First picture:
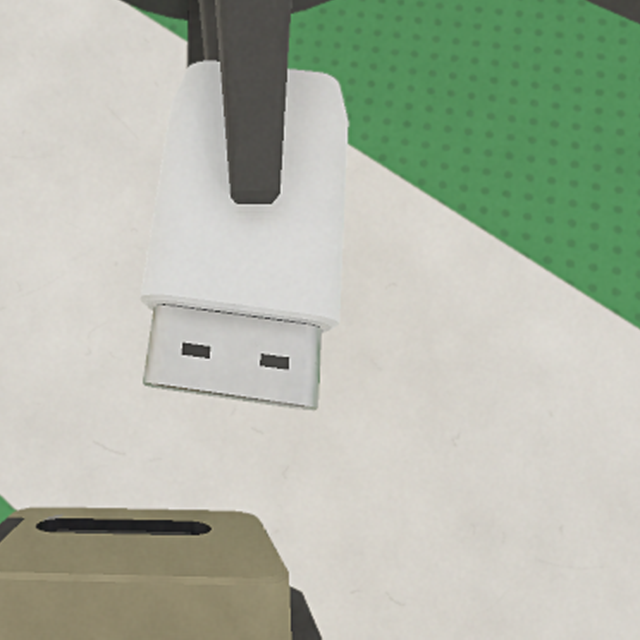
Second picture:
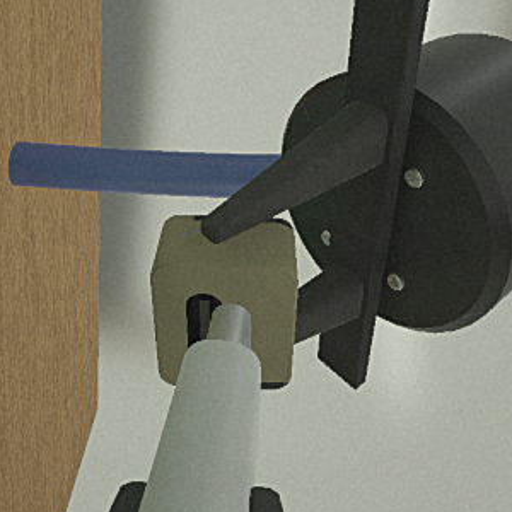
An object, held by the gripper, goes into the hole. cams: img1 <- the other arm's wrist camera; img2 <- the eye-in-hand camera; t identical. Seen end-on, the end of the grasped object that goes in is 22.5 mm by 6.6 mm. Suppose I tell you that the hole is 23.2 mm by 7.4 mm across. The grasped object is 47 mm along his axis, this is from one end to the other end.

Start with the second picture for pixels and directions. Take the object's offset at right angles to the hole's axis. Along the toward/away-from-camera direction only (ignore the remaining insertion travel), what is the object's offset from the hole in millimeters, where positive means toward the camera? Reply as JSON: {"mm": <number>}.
{"mm": 14}
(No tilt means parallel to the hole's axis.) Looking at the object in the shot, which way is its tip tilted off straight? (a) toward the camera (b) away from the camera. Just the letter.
b
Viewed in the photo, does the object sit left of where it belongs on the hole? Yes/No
No
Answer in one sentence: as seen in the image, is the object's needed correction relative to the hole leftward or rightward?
Its needed correction is leftward.
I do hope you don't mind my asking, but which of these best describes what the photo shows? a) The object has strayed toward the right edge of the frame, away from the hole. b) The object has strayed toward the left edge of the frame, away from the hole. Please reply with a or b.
a
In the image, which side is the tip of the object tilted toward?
Right
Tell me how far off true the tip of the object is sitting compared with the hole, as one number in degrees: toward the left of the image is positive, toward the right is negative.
-5°
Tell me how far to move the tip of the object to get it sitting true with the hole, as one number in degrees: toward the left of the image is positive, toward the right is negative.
5°
